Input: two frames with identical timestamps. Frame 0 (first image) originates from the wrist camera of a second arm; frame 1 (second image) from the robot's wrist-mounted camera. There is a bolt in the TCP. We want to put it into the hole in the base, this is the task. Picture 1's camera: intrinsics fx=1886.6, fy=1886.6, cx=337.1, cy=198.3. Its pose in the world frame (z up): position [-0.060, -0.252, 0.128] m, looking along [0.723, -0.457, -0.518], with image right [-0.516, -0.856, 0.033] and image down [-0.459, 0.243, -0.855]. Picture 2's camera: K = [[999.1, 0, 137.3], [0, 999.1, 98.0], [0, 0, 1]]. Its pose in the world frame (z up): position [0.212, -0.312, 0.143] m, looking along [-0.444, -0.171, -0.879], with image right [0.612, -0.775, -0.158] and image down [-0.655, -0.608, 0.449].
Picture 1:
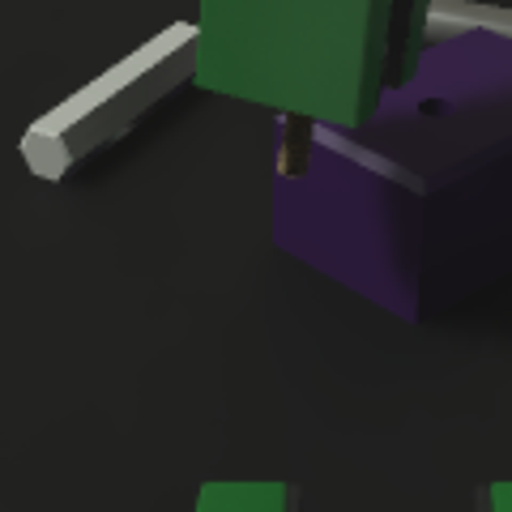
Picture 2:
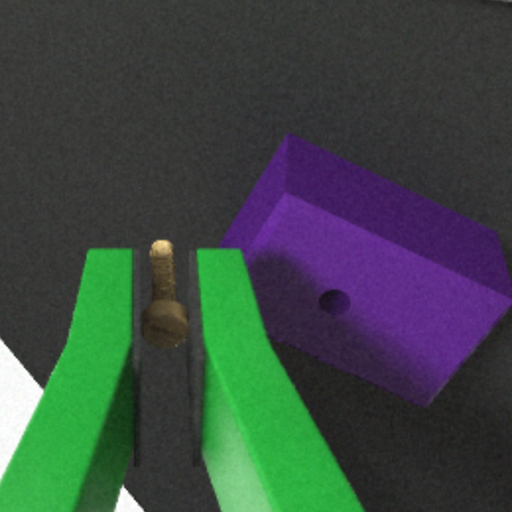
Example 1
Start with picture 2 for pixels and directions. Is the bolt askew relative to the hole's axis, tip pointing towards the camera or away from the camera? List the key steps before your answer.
If it were straight, the bolt would be seen about 36° from end-on
It's seen about 39° from end-on
Its rear end leans 39 - 36 = 3° away from the camera, so its tip points towards the camera
Final answer: Towards

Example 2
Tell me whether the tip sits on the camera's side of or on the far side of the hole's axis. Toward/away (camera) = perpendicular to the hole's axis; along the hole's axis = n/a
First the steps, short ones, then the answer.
Picture 2: tip at (162, 248), hole at (334, 302)
Picture 1: tip at (292, 172), hole at (436, 107)
Let g be the gap along the axis, d the offset away from picture 2's camera, and s the offset to the right in picture 2
s ≈ -30.2 mm
In picture 2 it looks -8.6 mm out along the axis: 0.62 g + 0.78 d + 0.11 s = -8.6
In picture 1 it looks -9.6 mm out along the axis: 0.88 g - 0.15 d + 0.45 s = -9.6
Solving: g = 3.0 mm, d = -9.1 mm
Final answer: Camera's side

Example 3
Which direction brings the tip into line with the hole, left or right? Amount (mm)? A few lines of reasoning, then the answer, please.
Tip at (162, 248), hole at (334, 302)
Gap along the axis ≈ 3.0 mm
Pushed straight in, it lands at (164, 238)
Its miss has a component of 175.4 px left
Scale that way ≈ 5.81 px/mm
Offset = 175.4 / 5.81 = 30.2 mm
Final answer: Right, 30.2 mm

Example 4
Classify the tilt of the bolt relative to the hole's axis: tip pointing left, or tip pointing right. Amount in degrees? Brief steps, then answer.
Tip at (162, 248)
20 mm back along its center line: (165, 330)
If it were straight, that would be at (144, 324)
The difference has a component of 20.7 px right
At about 6.5 px/mm, that's 20.7 / 6.5 = 3.2 mm
Its rear end leans asin(3.2 / 20) = 9° that way, so its tip points left
Final answer: Left, 9°
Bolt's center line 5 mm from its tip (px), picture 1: (297, 136)
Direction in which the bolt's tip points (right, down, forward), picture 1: [-0.14, 0.91, 0.40]
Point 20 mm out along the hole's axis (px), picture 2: (336, 383)
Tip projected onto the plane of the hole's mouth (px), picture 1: (292, 191)
